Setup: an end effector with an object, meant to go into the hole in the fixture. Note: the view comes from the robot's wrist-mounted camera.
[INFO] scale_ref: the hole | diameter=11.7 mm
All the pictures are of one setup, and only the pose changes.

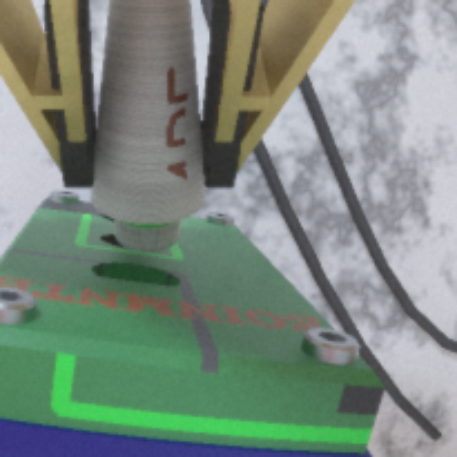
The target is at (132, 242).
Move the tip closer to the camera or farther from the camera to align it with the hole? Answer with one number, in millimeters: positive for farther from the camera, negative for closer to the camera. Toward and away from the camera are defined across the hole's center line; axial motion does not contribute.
2.9

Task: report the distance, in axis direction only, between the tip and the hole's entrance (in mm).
2.2

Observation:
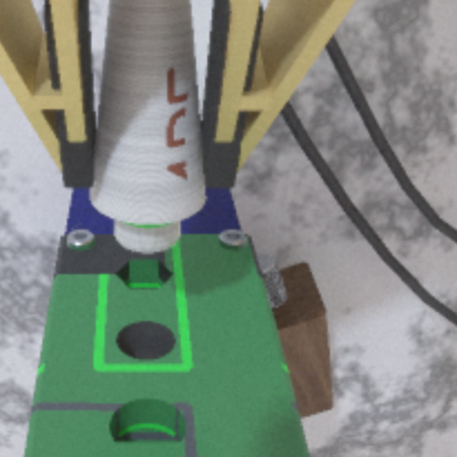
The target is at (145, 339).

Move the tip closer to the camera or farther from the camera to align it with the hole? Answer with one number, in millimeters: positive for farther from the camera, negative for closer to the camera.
0.0

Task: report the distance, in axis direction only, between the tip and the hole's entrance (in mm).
24.1

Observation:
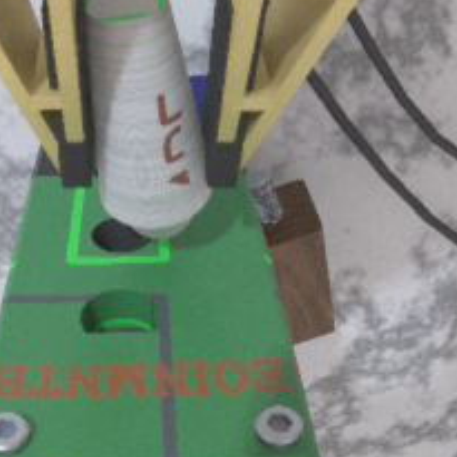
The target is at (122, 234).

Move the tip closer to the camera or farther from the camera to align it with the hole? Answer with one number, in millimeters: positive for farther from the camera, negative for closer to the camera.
2.7

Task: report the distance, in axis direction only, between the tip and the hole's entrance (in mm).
5.9

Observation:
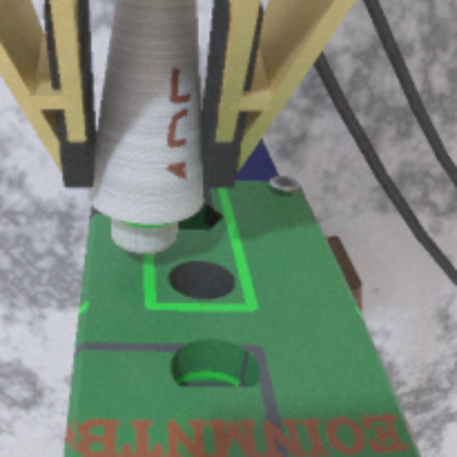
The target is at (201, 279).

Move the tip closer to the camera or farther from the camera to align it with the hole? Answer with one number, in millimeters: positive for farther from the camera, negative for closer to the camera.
-4.3

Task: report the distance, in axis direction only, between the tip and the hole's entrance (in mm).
5.2

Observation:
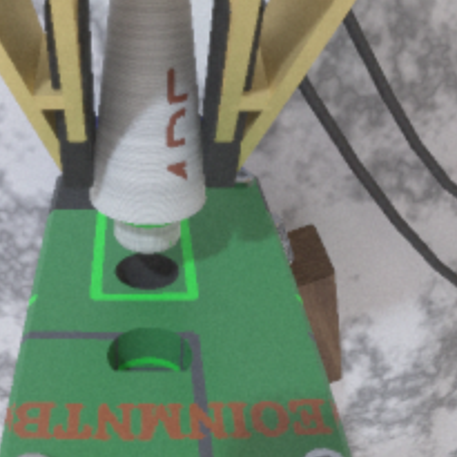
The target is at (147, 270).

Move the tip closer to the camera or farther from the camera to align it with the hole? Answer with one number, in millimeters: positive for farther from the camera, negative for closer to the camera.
0.0

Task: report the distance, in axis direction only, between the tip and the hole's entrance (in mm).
7.5

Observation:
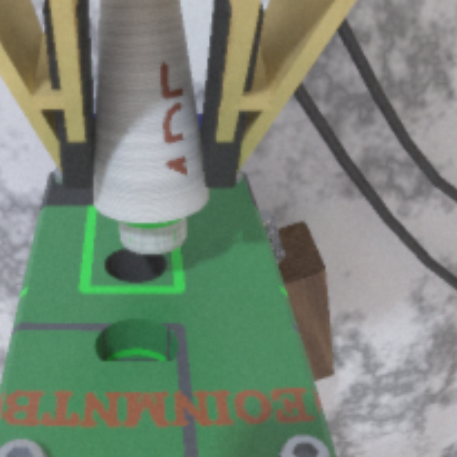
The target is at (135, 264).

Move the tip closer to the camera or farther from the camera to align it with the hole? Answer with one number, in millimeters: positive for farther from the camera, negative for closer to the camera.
3.7

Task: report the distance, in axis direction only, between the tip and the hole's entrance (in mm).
8.0
